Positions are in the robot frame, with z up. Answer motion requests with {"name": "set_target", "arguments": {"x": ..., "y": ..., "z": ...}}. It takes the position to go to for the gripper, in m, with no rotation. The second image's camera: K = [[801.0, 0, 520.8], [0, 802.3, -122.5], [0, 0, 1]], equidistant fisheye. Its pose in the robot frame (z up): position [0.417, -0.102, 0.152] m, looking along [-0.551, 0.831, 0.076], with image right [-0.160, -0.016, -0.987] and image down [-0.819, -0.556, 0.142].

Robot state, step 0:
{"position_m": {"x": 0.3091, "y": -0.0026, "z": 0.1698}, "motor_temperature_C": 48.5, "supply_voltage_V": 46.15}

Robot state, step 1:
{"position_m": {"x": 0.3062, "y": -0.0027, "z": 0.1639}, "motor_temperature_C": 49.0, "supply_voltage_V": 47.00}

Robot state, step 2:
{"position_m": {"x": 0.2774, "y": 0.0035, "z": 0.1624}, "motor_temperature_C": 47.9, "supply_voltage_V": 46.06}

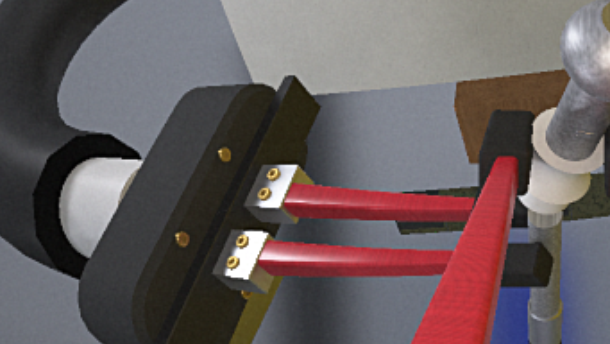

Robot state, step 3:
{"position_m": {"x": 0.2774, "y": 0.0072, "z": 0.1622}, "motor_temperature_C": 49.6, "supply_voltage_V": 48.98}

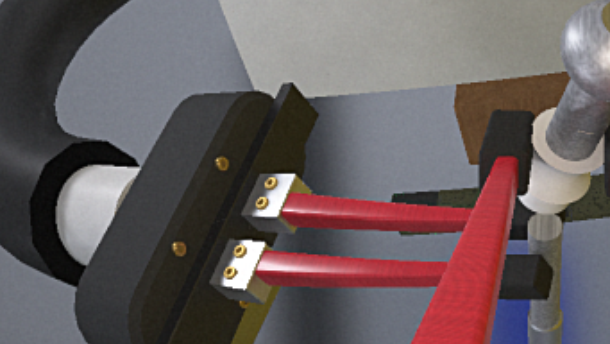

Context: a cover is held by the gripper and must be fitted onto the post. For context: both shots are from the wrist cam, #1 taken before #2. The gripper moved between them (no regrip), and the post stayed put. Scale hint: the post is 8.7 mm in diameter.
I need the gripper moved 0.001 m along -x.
{"name": "set_target", "arguments": {"x": 0.2764, "y": 0.0072, "z": 0.1622}}

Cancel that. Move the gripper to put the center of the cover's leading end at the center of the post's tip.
{"name": "set_target", "arguments": {"x": 0.2581, "y": 0.0093, "z": 0.1644}}

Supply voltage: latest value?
48.98 V
